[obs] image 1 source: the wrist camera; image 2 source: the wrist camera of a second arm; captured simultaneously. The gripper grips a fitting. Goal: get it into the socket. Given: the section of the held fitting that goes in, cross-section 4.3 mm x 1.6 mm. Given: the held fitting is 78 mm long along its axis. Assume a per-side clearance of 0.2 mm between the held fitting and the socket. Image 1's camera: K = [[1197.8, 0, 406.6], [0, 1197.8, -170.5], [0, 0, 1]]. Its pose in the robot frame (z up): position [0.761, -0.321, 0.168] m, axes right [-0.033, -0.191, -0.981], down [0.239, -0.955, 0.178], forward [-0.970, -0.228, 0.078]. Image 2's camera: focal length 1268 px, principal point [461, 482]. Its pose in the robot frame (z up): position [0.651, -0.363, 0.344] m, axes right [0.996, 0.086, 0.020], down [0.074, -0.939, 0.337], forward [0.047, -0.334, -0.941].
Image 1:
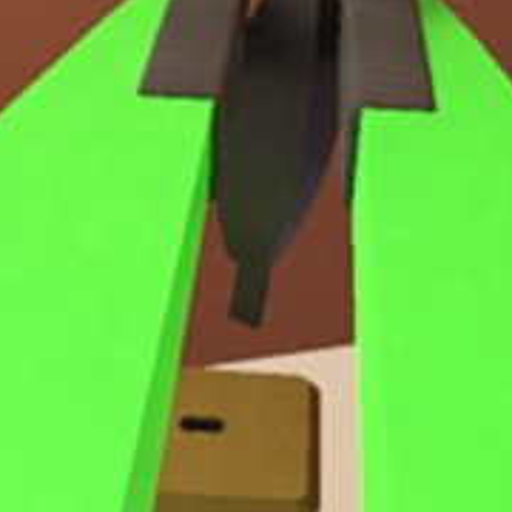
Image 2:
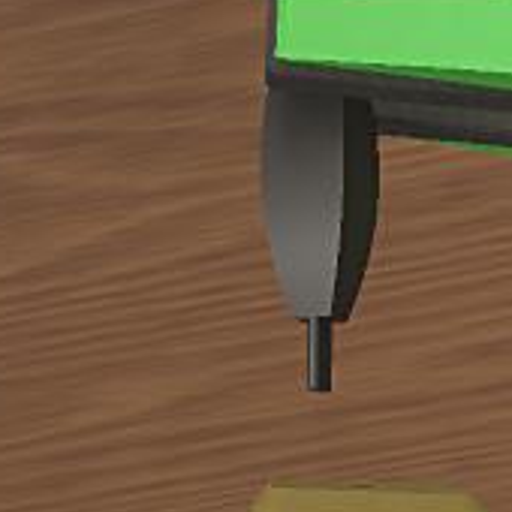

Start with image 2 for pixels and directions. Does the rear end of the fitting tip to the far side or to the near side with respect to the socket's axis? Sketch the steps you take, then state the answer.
If it were straight, the fitting would be seen about 92° from end-on
It's seen about 96° from end-on
Its rear end leans 96 - 92 = 4° to the far side, so its tip points to the near side
So: far side
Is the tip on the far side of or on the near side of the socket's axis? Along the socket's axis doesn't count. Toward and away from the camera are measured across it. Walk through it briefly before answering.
Image 2: tip at [319, 391], socket at [360, 485]
Image 1: tip at [244, 320], socket at [202, 424]
Let g be the gap along the axis, d the offset away from image 2's camera, and s the offset to the right in image 2
s ≈ -4.9 mm
In image 2 it looks 10.3 mm out along the axis: 1.0 g + 0.03 d = 10.3
In image 1 it looks 3.6 mm across the axis (right is positive): 1.0 d - 0.07 s = 3.6
Solving: g = 10.2 mm, d = 3.3 mm
So: far side
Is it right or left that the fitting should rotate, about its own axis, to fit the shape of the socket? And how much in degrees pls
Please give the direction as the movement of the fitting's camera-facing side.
right, 26°
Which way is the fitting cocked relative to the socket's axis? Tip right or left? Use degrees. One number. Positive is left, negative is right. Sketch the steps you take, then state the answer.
Tip at [319, 391]
30 mm back along its center line: [321, 125]
If it were straight, that would be at [330, 121]
The difference has a component of 8.7 px left
At about 8.99 px/mm, that's 8.7 / 8.99 = 1.0 mm
Its rear end leans asin(1.0 / 30) = 2° that way, so its tip points right
So: -2
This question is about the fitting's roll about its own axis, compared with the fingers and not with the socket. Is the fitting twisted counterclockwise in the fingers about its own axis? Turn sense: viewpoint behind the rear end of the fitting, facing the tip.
no
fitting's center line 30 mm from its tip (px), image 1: [288, 76]
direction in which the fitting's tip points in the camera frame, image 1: [-0.18, 0.97, 0.17]
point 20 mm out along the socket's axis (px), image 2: [367, 302]
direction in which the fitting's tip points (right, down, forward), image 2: [-0.01, 1.00, -0.03]
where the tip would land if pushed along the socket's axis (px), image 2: [315, 482]
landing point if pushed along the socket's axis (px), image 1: [236, 397]
